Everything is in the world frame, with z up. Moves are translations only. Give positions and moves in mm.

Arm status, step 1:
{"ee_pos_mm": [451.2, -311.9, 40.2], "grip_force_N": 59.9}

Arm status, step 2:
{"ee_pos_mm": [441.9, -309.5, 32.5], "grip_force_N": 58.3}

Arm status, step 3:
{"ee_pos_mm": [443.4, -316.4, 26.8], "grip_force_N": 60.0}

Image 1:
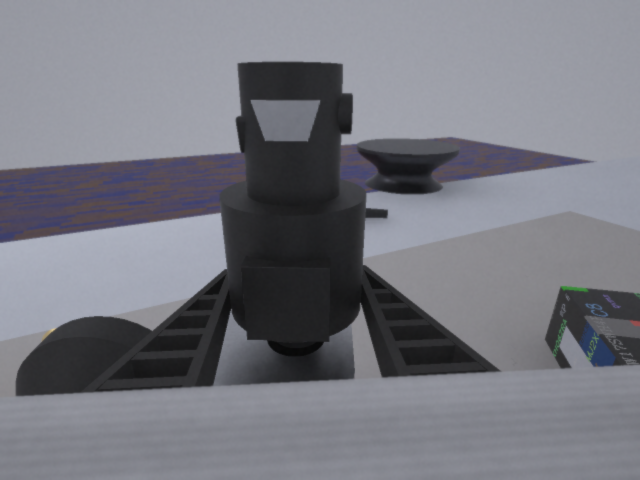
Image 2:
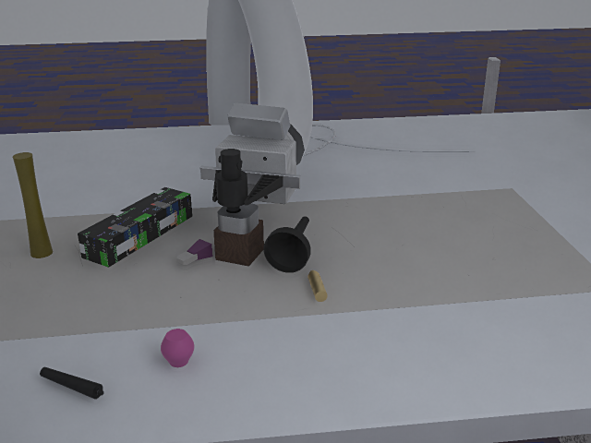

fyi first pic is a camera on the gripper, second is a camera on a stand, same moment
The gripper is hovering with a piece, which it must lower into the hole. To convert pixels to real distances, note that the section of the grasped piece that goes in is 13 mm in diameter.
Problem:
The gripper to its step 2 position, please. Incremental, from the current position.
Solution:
[-1.5, 6.9, 5.7]
